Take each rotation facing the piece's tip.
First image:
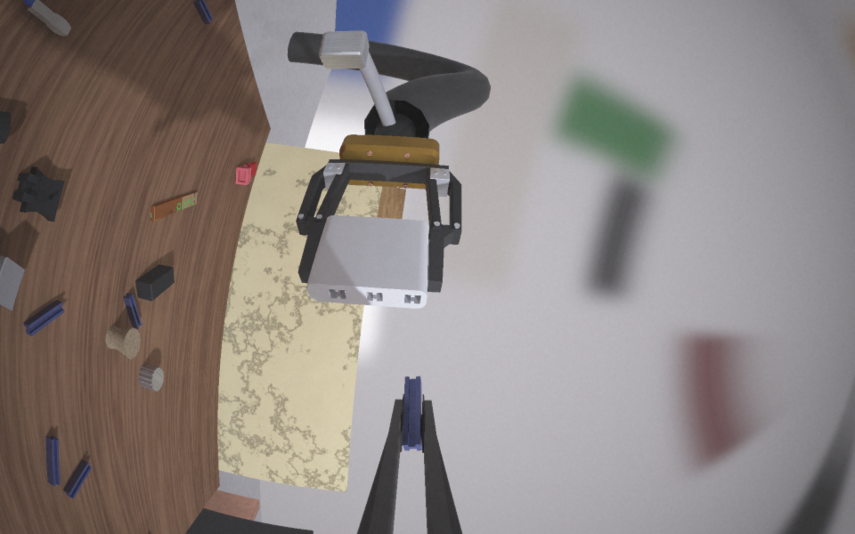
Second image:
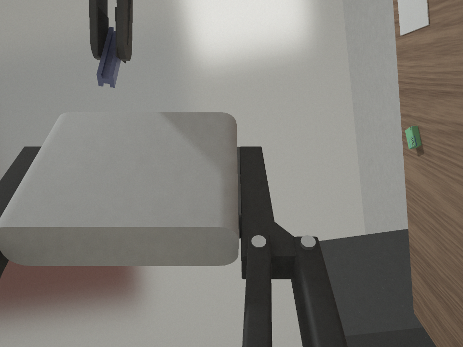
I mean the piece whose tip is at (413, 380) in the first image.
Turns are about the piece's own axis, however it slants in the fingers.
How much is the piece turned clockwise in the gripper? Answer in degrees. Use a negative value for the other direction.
6.7
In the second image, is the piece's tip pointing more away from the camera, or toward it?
Toward
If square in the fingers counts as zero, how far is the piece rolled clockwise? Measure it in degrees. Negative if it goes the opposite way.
6.7
